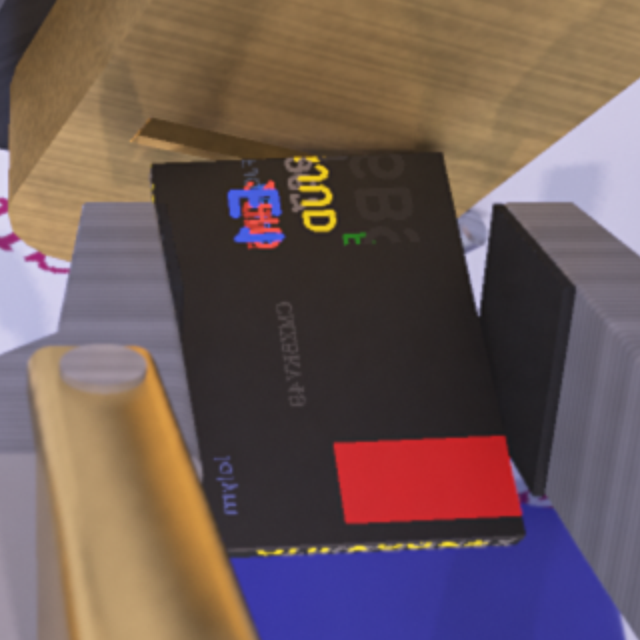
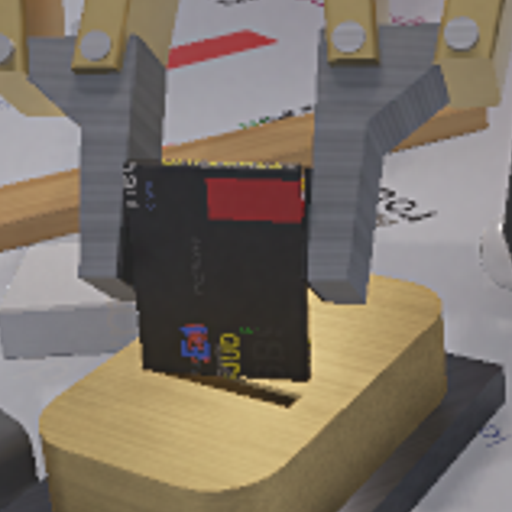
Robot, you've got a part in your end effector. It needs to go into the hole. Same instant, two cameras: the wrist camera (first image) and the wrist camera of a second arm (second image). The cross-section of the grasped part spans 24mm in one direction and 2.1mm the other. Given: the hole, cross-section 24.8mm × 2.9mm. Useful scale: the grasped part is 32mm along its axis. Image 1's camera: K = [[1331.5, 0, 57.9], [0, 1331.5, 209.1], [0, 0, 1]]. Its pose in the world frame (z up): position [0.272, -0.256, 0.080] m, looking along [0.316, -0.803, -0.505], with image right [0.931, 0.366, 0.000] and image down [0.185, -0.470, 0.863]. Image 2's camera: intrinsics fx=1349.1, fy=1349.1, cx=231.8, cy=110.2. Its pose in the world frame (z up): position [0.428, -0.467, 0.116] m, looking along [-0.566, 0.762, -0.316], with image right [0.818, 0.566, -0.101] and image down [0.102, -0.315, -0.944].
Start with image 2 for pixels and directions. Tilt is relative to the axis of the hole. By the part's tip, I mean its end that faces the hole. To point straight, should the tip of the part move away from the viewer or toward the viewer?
toward
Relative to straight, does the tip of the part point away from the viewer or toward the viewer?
away
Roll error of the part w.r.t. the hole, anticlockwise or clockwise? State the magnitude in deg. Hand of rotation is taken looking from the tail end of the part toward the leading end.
21° anticlockwise
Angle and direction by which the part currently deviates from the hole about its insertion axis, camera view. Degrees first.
21° counterclockwise
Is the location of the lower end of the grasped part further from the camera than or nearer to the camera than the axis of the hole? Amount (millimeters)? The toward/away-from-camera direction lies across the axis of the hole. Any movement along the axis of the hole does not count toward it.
0.6 mm further
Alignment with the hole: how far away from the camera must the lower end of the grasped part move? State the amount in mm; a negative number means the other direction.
-0.6
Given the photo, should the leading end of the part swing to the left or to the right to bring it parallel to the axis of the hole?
Right
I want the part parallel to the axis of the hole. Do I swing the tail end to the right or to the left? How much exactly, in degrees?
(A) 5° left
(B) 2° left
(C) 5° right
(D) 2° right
B
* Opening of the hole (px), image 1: (280, 161)
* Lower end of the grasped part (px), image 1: (294, 162)
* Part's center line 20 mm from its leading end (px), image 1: (329, 390)
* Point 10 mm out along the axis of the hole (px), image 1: (291, 267)
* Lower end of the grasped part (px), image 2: (226, 373)
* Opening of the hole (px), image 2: (219, 381)
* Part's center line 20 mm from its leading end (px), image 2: (217, 245)
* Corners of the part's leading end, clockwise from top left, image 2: (147, 364), (312, 375), (309, 383), (142, 371)
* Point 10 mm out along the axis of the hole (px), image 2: (211, 317)
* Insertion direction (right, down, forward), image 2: [0.10, 0.94, 0.32]
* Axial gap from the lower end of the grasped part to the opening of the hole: 0.7 mm
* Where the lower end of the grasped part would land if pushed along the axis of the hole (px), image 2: (227, 378)
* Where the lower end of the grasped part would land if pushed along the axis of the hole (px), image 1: (293, 155)
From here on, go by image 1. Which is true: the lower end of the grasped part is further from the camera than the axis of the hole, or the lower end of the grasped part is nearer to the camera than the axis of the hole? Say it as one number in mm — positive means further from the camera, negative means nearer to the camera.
-0.7
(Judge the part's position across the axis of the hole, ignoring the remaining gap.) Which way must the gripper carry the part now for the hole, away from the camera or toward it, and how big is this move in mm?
Away from the camera, 0.7 mm.
